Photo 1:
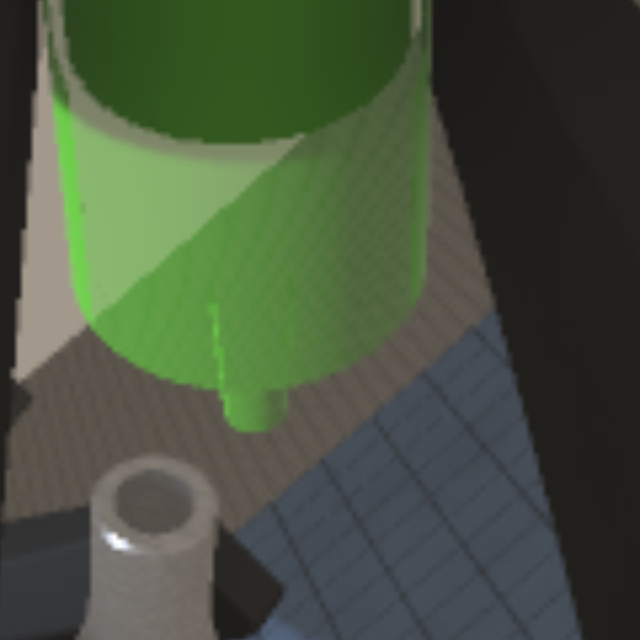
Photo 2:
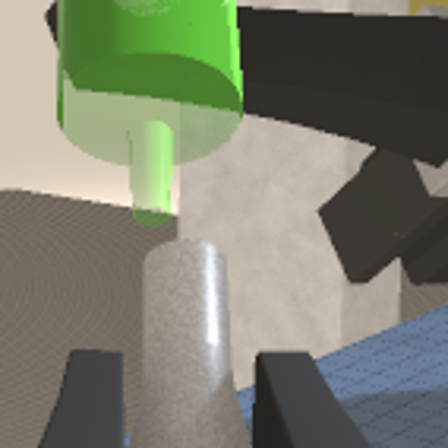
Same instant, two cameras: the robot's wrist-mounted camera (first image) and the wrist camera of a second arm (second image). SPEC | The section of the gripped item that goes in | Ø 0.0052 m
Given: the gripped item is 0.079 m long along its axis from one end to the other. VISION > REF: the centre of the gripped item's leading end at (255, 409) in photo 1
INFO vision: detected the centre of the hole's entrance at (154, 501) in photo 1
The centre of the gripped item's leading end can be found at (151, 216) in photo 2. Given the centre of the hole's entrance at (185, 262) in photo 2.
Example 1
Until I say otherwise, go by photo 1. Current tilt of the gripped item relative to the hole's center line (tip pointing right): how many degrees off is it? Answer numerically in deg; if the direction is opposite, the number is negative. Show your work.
Tip at (255, 409)
30 mm back along its center line: (241, 73)
If it were straight, that would be at (281, 88)
The difference has a component of 41.4 px left
At about 17.33 px/mm, that's 41.4 / 17.33 = 2.4 mm
Its rear end leans asin(2.4 / 30) = 5° that way, so its tip points right
Answer: 5
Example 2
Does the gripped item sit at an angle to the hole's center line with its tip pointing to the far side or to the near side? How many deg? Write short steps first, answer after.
Tip at (255, 409)
30 mm back along its center line: (241, 73)
If it were straight, that would be at (281, 88)
The difference has a component of 15.6 px to the far side
At about 12.06 px/mm, that's 15.6 / 12.06 = 1.3 mm
Its rear end leans asin(1.3 / 30) = 2° that way, so its tip points to the near side
Answer: Near side, 2°
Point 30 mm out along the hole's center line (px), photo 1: (166, 213)
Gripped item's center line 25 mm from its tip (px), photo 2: (148, 44)
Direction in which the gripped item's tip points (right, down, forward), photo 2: [-0.05, 0.82, -0.57]
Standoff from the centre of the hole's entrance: 10.5 mm
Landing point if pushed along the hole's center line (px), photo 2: (152, 293)
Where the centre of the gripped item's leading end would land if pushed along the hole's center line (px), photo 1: (246, 501)
